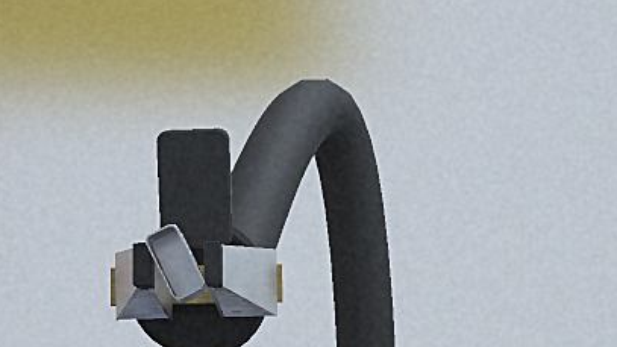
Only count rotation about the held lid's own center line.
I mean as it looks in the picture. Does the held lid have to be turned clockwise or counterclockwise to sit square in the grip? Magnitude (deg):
Clockwise, 26°
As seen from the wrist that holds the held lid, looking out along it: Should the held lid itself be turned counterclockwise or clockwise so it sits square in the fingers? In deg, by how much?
Counterclockwise, 26°
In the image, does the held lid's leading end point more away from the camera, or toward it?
Toward
